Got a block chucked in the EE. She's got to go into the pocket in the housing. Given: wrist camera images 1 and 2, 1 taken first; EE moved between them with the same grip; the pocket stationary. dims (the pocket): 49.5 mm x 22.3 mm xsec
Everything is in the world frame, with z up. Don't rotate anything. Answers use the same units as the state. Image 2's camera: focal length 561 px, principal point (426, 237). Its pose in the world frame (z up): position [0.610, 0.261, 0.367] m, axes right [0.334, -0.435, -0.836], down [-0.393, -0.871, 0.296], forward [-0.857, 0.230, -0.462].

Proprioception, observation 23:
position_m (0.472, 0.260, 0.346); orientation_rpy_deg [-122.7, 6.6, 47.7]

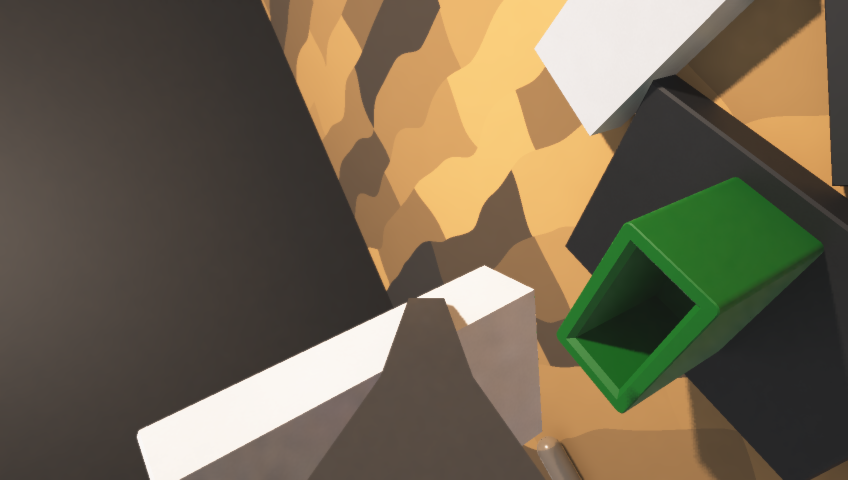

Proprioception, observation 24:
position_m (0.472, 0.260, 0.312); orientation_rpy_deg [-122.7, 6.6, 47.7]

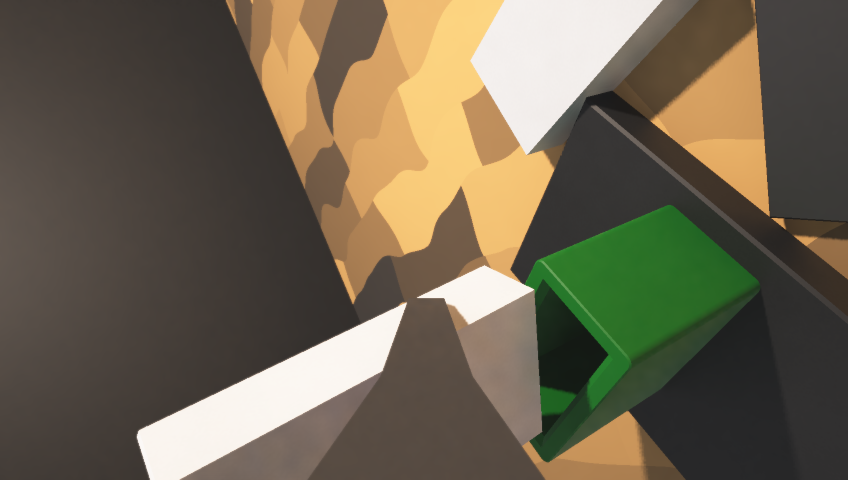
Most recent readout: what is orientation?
[-122.7, 6.6, 47.7]
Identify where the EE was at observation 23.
(0.472, 0.260, 0.346)
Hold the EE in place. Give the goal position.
(0.472, 0.260, 0.312)
